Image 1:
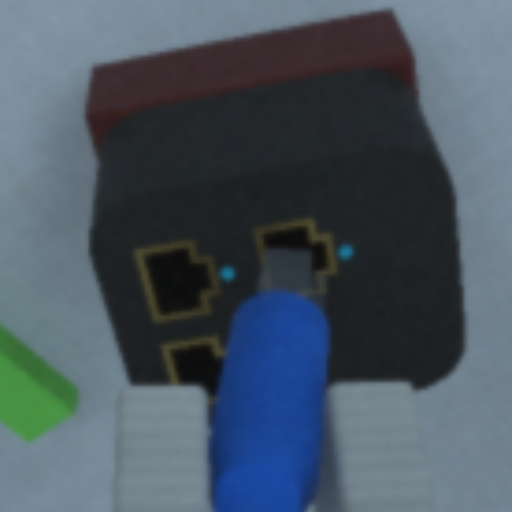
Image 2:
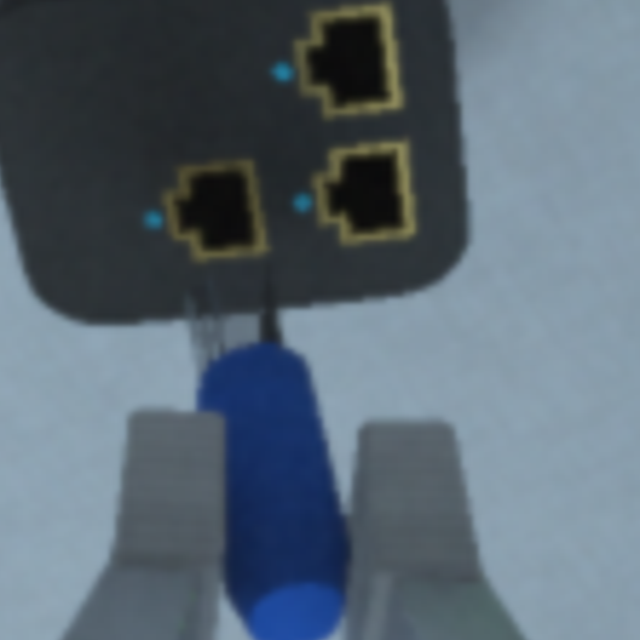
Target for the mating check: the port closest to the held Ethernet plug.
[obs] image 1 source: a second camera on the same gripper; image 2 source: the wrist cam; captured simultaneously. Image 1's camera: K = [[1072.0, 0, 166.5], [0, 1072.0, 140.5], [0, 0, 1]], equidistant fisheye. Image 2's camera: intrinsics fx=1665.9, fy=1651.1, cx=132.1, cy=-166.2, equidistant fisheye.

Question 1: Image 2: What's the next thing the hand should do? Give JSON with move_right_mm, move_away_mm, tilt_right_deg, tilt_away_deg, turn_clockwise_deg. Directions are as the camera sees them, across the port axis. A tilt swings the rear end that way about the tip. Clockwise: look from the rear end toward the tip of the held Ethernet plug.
{"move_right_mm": -1.7, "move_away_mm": -4.4, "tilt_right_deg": -9, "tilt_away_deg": -6, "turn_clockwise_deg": -12}
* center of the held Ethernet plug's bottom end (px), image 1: [286, 284]
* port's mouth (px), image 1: [290, 261]
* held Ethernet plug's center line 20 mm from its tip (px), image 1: [276, 364]
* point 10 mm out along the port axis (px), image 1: [296, 300]
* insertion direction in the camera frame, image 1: [0.01, -0.47, 0.88]
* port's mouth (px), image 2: [222, 210]
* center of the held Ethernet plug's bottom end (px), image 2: [234, 298]
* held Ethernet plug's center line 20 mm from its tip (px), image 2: [258, 422]
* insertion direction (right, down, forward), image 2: [0.07, -0.38, 0.92]
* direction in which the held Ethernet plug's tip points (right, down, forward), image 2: [-0.09, -0.47, 0.88]
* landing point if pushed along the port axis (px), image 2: [235, 239]
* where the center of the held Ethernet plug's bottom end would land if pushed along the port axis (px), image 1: [279, 238]

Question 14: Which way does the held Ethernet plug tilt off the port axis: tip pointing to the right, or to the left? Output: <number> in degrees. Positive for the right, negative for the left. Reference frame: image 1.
7.8

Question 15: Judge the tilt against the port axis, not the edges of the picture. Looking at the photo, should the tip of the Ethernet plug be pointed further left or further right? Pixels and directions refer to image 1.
It should be pointed further left.
